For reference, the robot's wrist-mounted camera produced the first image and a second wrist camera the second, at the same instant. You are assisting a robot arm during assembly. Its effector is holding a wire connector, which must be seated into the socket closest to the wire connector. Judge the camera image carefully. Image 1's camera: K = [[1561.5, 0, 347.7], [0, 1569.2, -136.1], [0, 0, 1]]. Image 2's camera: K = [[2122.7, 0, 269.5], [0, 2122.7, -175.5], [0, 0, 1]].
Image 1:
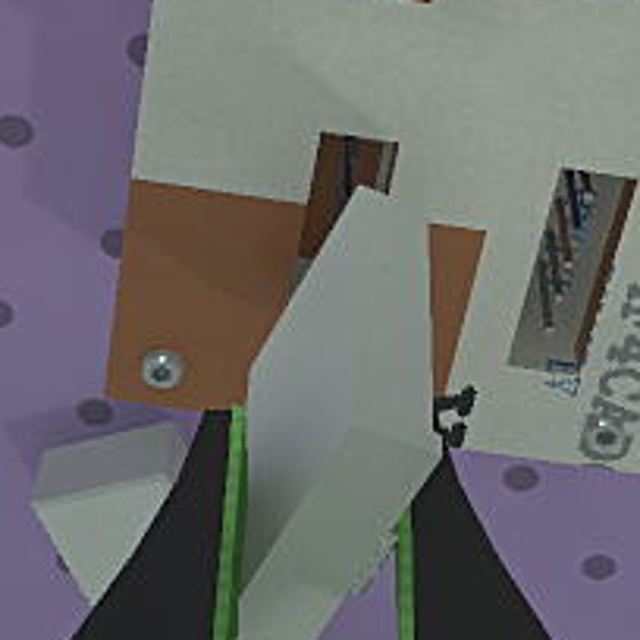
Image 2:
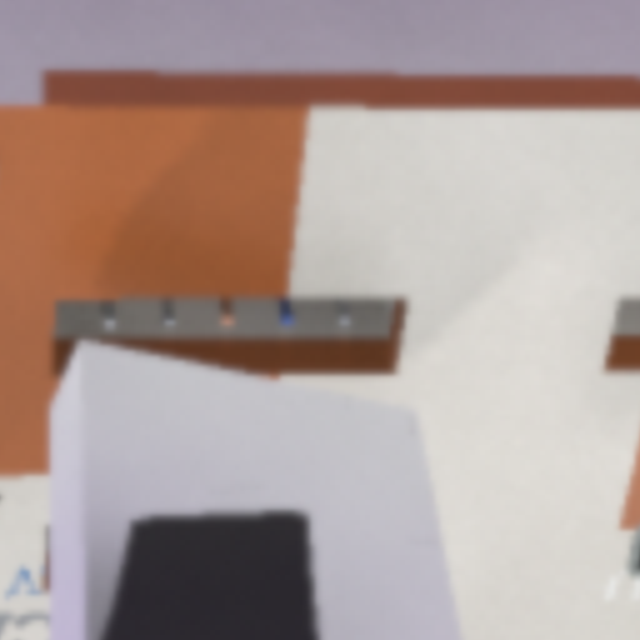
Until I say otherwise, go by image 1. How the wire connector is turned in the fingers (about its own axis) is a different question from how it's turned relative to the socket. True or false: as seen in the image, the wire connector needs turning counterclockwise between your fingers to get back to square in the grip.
True

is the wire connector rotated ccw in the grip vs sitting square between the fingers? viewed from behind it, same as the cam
no

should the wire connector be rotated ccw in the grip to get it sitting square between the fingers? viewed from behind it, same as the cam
yes

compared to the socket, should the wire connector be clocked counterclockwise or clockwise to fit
counterclockwise

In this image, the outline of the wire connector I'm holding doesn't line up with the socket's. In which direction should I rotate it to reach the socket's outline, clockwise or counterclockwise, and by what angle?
Counterclockwise, 16°.
